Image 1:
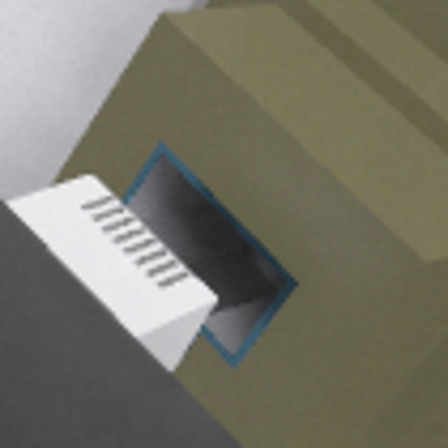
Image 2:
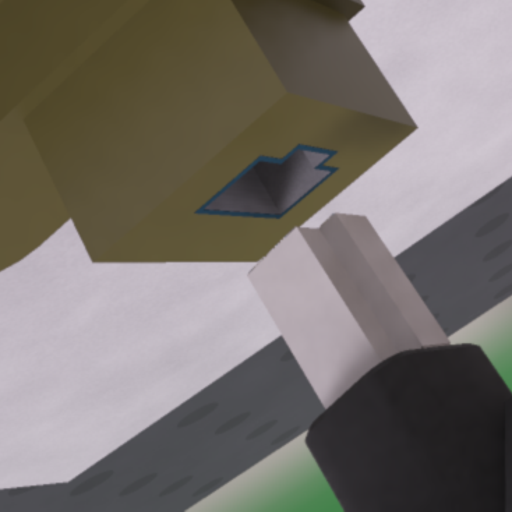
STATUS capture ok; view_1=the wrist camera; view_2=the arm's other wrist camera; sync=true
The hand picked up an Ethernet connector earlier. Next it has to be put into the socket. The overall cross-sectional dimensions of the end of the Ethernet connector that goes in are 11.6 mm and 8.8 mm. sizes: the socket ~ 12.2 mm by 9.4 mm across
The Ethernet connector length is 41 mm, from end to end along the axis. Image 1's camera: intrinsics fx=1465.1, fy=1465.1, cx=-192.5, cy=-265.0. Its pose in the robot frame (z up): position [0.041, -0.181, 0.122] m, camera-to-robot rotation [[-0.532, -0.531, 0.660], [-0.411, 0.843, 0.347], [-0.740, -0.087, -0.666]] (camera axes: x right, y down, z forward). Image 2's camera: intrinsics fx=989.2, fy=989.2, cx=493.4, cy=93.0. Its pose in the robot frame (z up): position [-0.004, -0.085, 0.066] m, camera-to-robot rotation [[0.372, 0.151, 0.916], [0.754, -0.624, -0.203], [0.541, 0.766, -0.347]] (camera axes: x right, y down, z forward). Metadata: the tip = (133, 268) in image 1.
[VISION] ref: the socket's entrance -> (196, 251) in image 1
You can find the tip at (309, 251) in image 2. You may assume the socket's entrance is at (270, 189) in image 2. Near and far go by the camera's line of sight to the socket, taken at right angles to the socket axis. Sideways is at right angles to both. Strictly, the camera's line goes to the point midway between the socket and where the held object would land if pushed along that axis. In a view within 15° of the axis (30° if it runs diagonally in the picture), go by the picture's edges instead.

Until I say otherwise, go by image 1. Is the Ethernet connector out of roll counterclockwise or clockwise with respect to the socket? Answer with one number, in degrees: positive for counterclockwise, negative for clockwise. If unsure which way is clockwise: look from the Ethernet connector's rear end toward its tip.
2.0
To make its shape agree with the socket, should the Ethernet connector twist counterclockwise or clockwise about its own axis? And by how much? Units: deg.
clockwise, 2.0°
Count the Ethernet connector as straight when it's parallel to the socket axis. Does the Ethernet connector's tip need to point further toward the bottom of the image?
Yes
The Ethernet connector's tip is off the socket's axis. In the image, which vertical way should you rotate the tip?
Down
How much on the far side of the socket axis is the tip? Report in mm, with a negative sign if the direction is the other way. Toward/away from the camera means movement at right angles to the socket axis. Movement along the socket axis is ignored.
0
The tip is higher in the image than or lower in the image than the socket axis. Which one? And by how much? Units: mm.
0 mm
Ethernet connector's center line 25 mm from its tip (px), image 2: (458, 487)
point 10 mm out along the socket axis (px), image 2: (321, 276)
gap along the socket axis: 7 mm
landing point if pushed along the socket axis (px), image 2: (272, 187)
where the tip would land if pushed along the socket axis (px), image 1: (194, 253)
